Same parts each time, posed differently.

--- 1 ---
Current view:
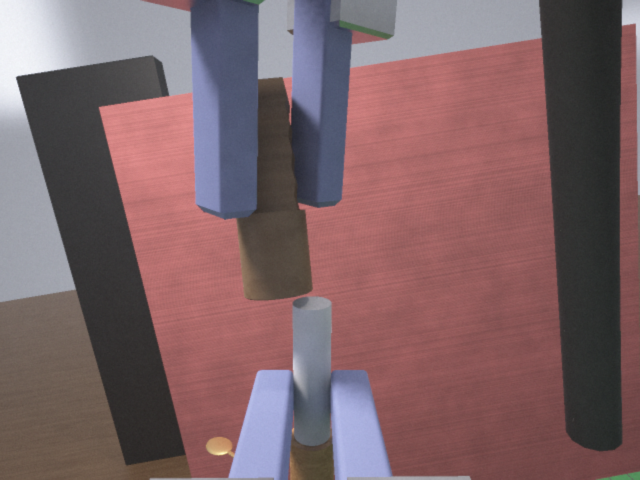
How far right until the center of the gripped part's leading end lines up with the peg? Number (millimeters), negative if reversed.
+8.1

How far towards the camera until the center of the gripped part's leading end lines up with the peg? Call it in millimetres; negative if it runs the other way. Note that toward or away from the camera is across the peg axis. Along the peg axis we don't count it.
+2.7

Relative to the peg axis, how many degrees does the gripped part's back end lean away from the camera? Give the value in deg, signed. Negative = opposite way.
+10

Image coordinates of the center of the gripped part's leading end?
(278, 293)

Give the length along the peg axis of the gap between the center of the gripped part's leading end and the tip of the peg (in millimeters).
1.7

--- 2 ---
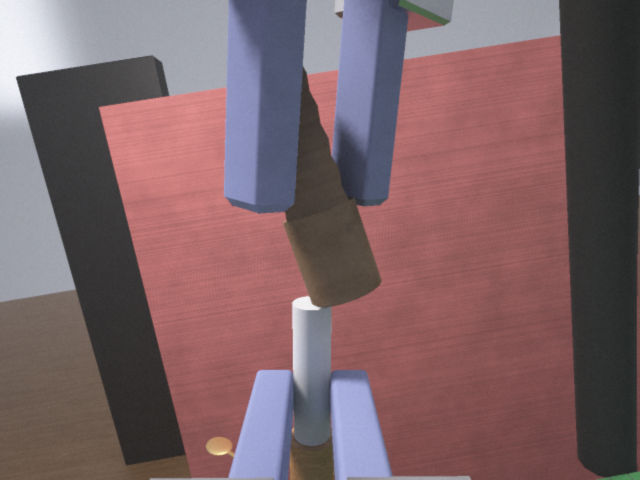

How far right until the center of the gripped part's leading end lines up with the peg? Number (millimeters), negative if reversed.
-8.3

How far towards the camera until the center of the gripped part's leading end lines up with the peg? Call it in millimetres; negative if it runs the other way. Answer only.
-4.8

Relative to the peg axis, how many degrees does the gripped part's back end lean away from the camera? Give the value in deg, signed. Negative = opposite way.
+4

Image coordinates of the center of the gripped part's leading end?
(346, 291)

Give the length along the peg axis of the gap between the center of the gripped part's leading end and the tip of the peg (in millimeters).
4.6

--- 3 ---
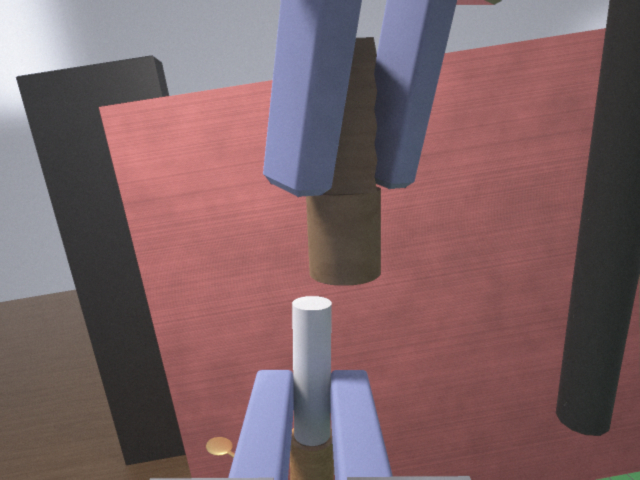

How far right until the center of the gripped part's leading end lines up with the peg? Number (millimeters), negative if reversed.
-8.0

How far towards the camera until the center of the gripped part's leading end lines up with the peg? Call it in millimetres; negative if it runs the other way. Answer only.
-0.7

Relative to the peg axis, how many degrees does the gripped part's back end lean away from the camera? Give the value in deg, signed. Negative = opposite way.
-2

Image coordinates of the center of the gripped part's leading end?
(345, 273)

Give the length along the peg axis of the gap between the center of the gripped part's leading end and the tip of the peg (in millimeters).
7.8

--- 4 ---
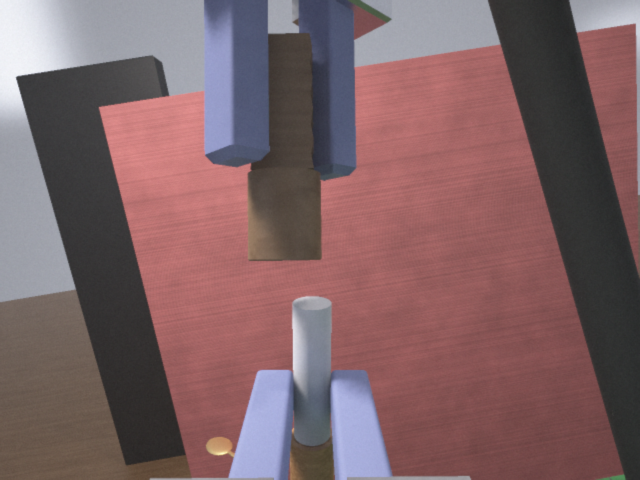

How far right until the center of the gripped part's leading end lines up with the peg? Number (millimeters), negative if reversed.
+6.3

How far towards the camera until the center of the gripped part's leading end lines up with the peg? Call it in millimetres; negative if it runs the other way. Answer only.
-2.5

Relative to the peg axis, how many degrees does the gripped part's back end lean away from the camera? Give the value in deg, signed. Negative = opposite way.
+14

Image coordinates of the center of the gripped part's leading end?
(285, 260)

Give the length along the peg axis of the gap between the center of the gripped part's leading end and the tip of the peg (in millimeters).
11.6

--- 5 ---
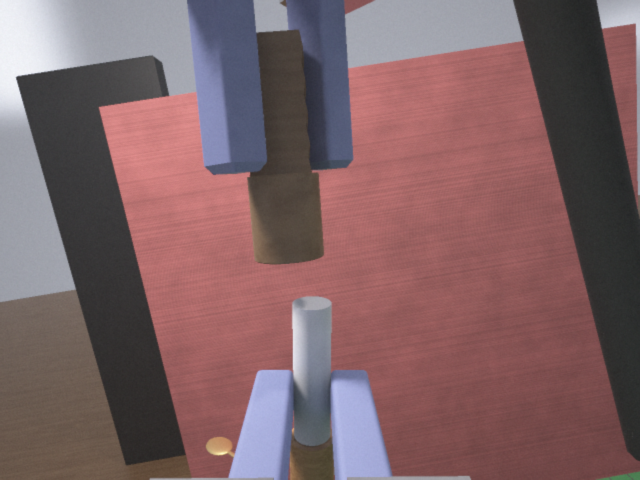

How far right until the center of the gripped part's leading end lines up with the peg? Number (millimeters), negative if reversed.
+5.4

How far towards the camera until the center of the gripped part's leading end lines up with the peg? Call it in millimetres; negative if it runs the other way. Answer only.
+2.7

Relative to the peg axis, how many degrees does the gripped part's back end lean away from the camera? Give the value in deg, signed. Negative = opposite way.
+5

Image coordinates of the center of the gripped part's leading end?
(289, 257)

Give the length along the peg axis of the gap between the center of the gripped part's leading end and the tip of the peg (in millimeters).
10.9

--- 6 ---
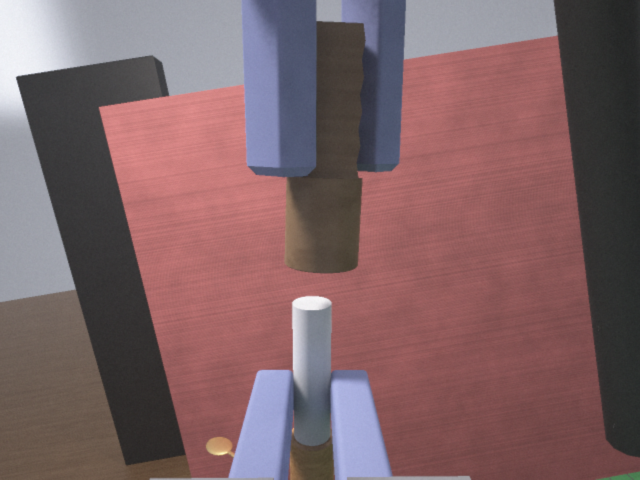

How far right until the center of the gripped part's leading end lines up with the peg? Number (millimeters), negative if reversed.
-2.2

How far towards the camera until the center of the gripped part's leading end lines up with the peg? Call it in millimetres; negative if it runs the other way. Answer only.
-3.1

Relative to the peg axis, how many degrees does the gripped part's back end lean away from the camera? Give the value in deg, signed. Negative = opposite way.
+2

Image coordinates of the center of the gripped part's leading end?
(321, 264)

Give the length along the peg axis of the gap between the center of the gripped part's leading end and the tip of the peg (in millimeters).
10.7

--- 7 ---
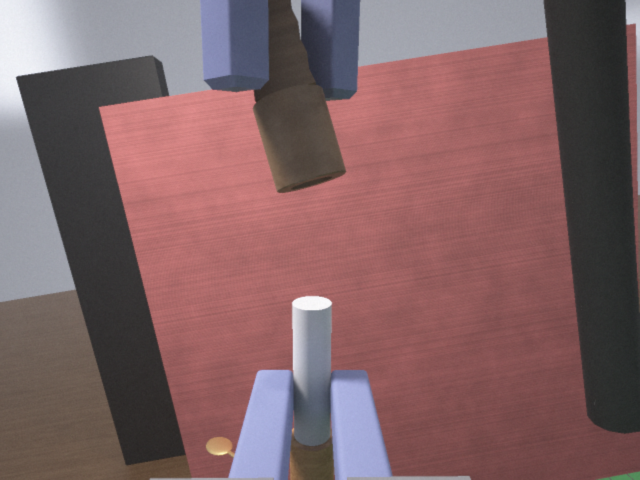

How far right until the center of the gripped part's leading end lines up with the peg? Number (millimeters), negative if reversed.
-0.1

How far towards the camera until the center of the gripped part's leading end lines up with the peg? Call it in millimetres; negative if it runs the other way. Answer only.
+2.2

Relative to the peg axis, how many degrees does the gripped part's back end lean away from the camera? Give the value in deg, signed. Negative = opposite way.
+11

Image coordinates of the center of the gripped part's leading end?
(311, 183)

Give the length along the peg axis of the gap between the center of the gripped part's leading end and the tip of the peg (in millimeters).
29.2

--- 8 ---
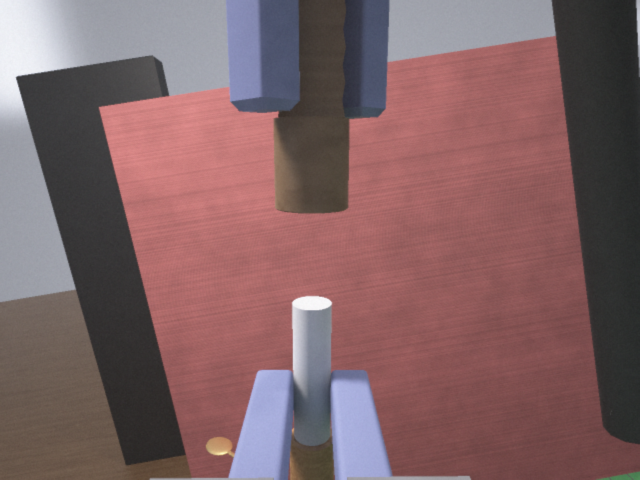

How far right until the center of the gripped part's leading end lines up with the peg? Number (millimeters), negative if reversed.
0.0

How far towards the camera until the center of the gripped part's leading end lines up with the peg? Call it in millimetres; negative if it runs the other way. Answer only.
0.0

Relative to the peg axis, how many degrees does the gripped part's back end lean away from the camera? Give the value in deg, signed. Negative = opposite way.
0

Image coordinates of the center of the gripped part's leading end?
(311, 208)

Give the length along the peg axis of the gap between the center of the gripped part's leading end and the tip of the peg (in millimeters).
23.4
